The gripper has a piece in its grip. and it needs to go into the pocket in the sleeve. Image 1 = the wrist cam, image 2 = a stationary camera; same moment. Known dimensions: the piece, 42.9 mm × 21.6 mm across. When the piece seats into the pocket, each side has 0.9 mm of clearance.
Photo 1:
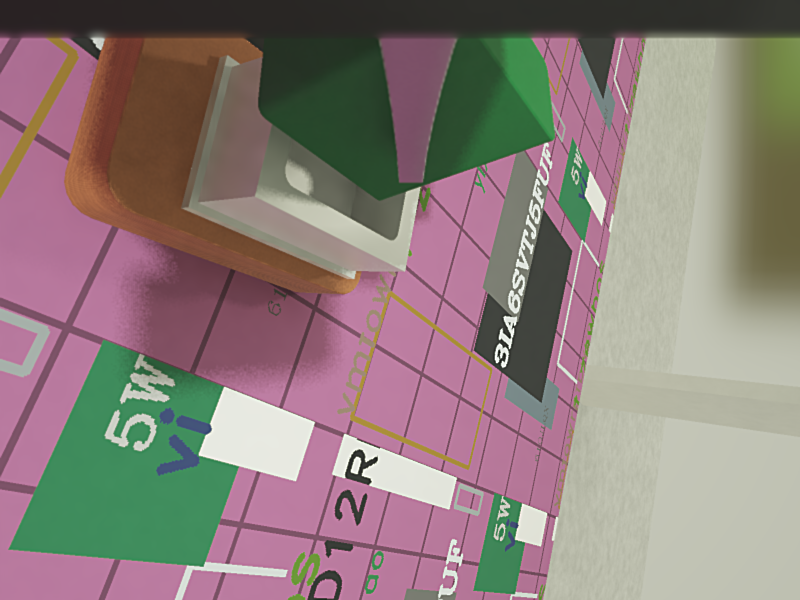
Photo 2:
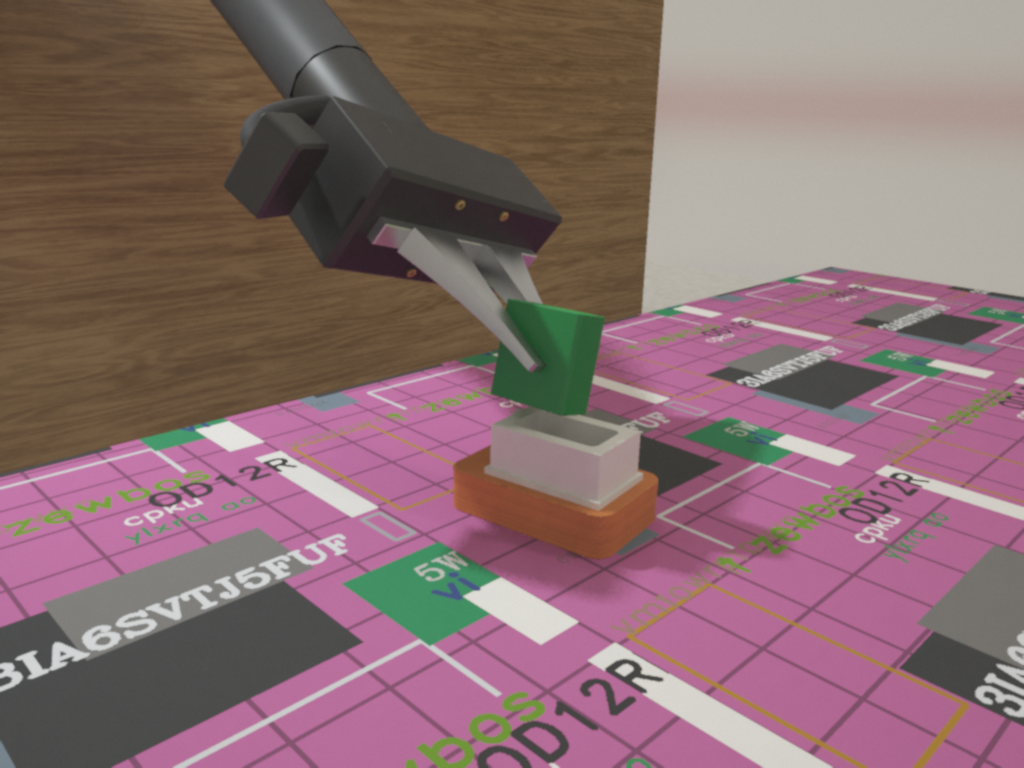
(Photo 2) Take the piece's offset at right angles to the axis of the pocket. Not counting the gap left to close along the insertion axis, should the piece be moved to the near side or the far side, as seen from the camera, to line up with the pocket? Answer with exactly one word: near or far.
near
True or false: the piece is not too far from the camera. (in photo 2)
False
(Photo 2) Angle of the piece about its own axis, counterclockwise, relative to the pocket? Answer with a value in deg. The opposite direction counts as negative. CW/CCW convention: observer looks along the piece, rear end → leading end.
-3
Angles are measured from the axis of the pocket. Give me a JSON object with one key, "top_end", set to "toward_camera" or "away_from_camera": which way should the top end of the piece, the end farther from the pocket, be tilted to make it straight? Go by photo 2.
{"top_end": "toward_camera"}
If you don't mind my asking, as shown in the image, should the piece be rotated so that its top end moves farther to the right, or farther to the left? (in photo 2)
Its top end should move 9° farther to the left.
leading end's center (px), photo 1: [328, 124]
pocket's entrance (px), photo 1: [354, 173]
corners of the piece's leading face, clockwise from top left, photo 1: [264, 28], [383, 133], [382, 204], [255, 113]
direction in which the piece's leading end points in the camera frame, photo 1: [-0.83, 0.20, 0.52]
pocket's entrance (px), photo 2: [565, 427]
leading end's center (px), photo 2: [537, 404]
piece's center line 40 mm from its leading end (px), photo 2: [553, 319]
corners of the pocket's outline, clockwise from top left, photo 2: [510, 423], [539, 410], [621, 431], [594, 447]
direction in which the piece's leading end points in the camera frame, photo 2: [-0.18, 0.97, 0.13]
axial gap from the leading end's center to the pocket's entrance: 6 mm
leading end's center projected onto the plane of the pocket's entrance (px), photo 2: [537, 416]
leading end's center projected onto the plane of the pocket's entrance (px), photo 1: [309, 128]
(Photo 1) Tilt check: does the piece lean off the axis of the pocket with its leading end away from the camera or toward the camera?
toward
